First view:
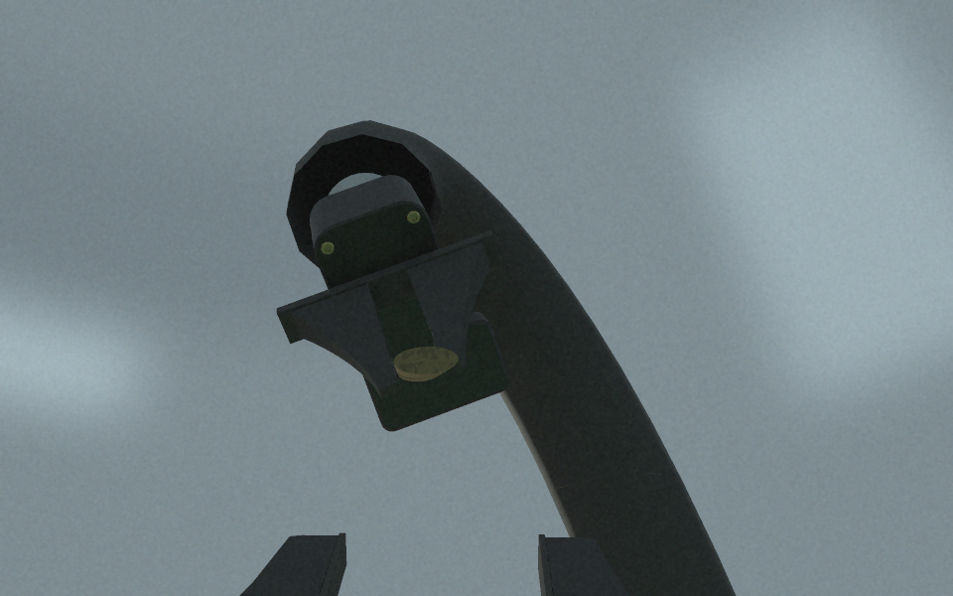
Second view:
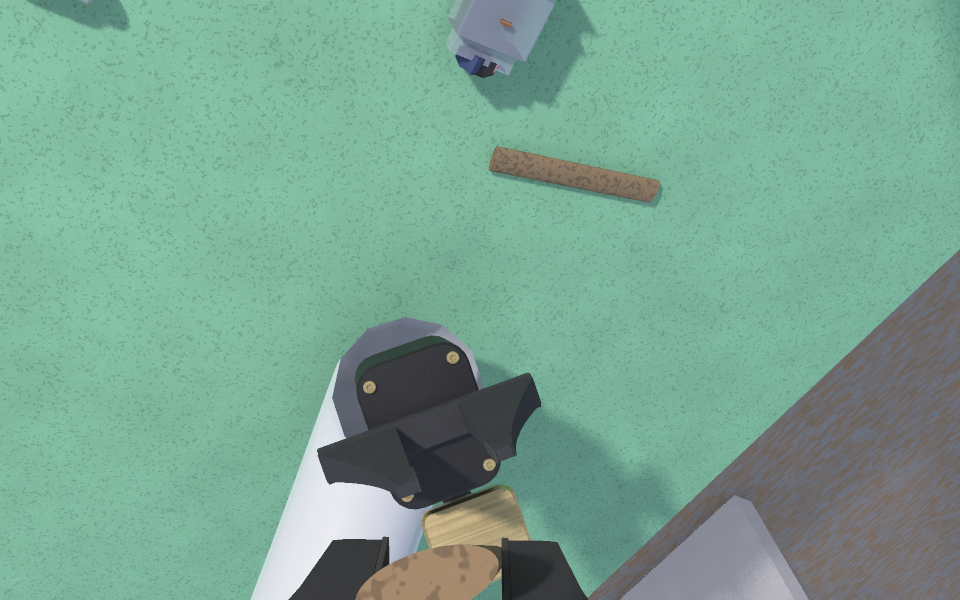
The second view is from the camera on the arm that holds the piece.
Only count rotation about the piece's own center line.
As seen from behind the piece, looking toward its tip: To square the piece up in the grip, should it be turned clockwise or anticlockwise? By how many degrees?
18° clockwise
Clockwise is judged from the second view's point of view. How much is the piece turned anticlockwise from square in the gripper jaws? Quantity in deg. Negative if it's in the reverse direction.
18
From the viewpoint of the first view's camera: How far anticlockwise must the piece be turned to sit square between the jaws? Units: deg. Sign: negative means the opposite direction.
18
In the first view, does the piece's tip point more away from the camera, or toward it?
toward
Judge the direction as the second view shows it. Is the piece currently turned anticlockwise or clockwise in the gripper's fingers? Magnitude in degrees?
18° anticlockwise
